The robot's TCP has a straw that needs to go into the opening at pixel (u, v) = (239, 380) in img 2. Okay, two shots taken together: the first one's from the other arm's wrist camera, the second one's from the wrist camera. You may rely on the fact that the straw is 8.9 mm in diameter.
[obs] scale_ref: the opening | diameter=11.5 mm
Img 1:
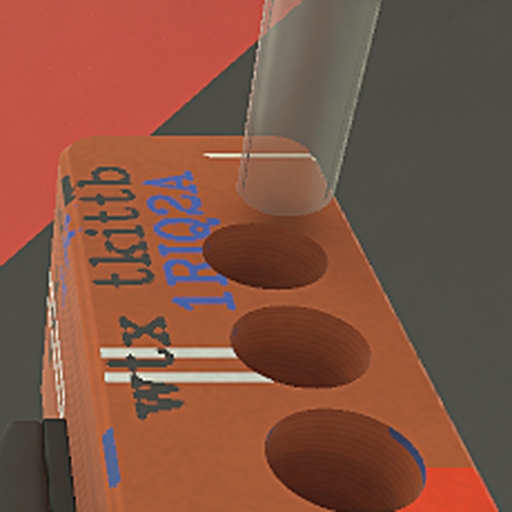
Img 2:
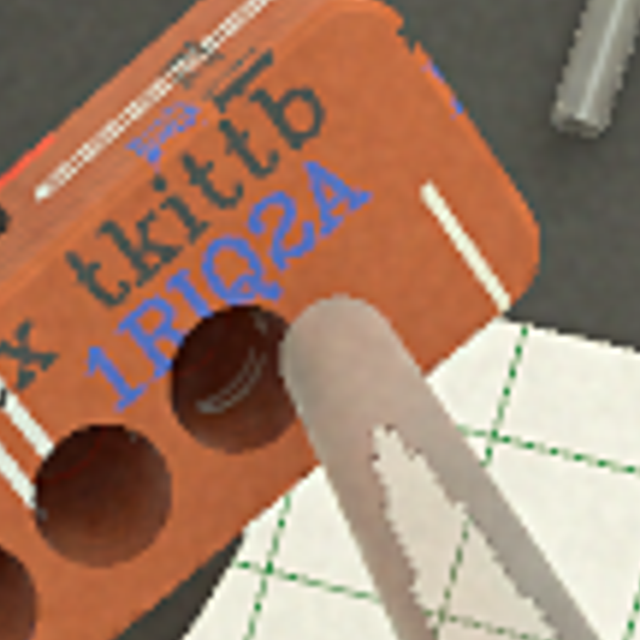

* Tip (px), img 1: [285, 187]
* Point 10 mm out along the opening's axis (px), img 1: [291, 150]
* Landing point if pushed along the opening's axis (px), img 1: [277, 217]
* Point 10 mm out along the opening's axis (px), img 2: [269, 407]
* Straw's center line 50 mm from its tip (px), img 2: [428, 522]
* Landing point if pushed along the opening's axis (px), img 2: [327, 348]
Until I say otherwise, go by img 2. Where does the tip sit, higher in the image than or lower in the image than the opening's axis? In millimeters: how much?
Higher, 2.2 mm
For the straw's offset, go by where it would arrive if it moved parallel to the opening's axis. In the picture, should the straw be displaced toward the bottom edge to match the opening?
Yes
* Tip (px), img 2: [338, 356]
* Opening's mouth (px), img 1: [264, 255]
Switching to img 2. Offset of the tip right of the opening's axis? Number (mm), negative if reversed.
7.0
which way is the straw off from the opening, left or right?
right
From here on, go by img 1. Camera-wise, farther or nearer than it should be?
Farther
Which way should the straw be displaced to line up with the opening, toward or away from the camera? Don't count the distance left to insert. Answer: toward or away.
toward
